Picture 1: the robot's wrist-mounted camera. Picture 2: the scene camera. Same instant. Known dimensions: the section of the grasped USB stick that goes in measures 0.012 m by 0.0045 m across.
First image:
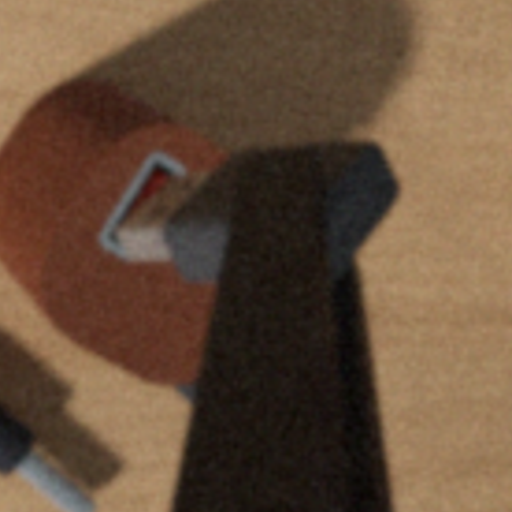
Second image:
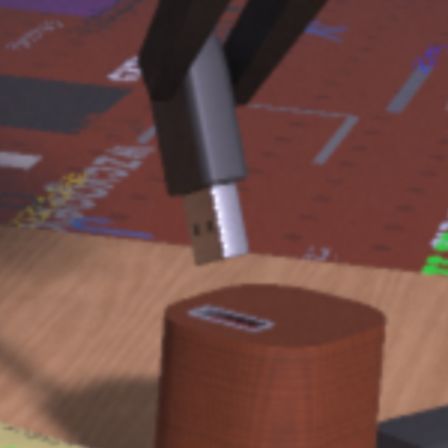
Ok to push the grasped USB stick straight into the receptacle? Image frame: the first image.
Not yet. Tilt the grasped USB stick's tail end 17 degrees left and 14 degrees down in the image, pivoting on its tip. Turn it 28 degrees counterclockwise, as seen from its tail end. Move the grasped USB stick 3.3 mm right and 2.4 mm down in the image. Then slide it straight in.
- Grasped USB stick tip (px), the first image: (151, 216)
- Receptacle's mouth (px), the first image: (143, 205)
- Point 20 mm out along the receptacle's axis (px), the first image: (204, 252)
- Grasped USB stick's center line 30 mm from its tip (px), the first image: (315, 208)
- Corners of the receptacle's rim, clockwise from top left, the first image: (155, 158), (179, 174), (131, 253), (105, 238)
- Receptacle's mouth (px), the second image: (230, 318)
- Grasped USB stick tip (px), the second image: (222, 260)
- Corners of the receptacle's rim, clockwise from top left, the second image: (192, 313), (209, 308), (269, 324), (252, 329)
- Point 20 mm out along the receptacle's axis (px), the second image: (239, 201)
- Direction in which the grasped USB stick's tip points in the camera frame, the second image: [0.19, 0.97, -0.13]
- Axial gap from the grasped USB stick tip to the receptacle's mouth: 10.8 mm
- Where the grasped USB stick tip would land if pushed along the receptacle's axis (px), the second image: (217, 323)
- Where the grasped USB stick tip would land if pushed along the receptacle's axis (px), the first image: (121, 192)
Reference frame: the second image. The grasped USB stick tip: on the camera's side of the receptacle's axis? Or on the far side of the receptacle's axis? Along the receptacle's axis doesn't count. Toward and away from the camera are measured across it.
Camera's side
